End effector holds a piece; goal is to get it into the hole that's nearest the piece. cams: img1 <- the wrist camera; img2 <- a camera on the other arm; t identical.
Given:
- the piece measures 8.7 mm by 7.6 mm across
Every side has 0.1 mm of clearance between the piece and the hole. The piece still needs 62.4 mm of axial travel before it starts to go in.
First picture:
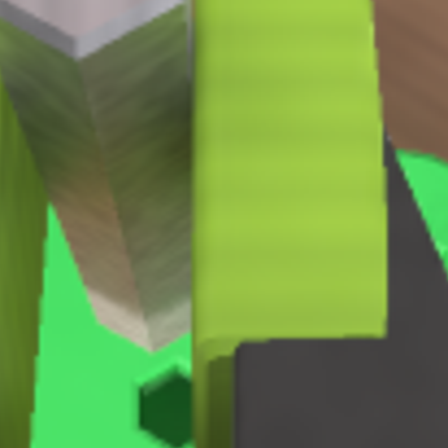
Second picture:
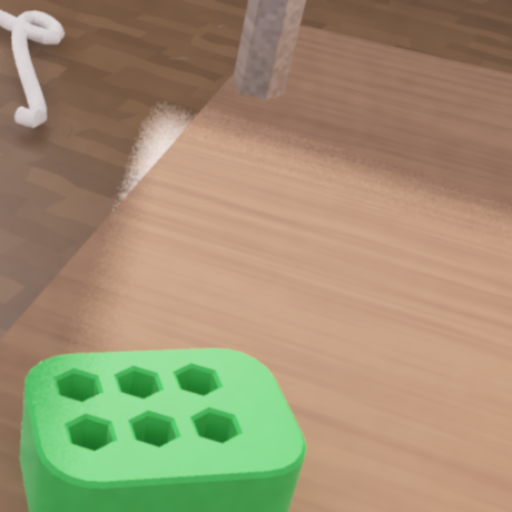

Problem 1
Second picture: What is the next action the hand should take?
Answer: Move the piece 1 mm away from the camera. Then guide it straight in.
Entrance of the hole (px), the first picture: [177, 405]
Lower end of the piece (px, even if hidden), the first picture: [153, 292]
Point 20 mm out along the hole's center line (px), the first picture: [171, 380]
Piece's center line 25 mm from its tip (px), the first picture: [134, 202]
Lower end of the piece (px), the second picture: [257, 90]
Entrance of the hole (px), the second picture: [197, 379]
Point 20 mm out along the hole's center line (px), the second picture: [214, 298]
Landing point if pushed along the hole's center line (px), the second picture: [198, 381]
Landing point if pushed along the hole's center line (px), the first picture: [177, 398]
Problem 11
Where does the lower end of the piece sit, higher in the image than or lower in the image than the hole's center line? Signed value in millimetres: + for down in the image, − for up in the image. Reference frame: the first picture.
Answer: -1
